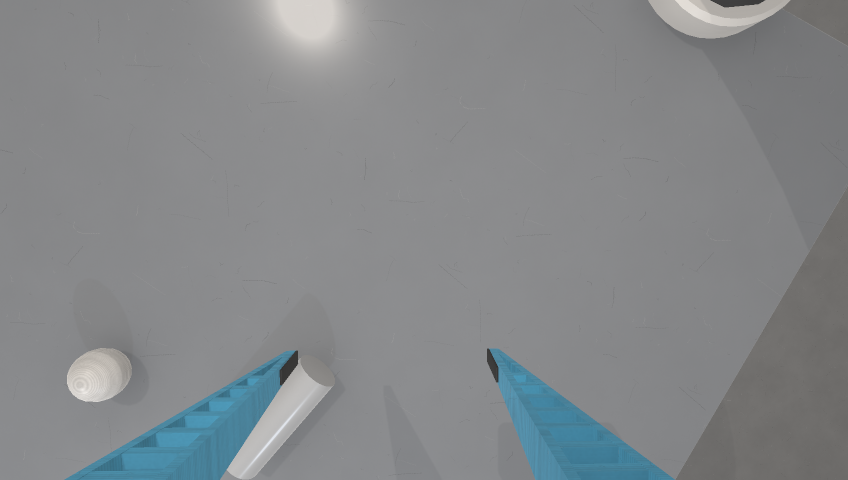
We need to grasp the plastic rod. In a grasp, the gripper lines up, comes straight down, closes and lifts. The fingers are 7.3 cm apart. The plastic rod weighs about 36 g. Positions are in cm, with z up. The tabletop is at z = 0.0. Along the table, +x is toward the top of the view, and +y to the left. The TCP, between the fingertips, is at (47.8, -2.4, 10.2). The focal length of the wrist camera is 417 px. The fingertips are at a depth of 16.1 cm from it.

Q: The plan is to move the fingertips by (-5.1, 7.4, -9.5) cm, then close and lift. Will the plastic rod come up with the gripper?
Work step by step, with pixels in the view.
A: Open fingertips: (223, 383) and (341, 381)
Their height above the table: 0.7 cm
Way in: clear.
The fingers overlap it by 1.9 cm from their tips.
Width at the pads: 3.3 cm
Once gripped, the pads press on it about 20° from head-on.
Weight: about 36 g
Center of mass: (279, 415), 2.5 cm horizontally from the middle of where it's gripped
The pads can hold that.
Answer: Yes.

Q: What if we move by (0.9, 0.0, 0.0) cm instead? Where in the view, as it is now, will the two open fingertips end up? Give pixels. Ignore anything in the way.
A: (297, 333) and (487, 331)

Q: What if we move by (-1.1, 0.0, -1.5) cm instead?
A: (309, 369) and (480, 367)

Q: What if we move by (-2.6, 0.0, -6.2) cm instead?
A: (332, 363) and (467, 361)

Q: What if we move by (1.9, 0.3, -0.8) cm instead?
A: (295, 303) and (476, 301)

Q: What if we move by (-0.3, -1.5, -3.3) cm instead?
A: (350, 337) and (506, 336)

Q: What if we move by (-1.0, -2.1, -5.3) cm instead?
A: (369, 338) and (510, 337)

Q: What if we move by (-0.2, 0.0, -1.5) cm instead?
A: (308, 350) and (481, 348)
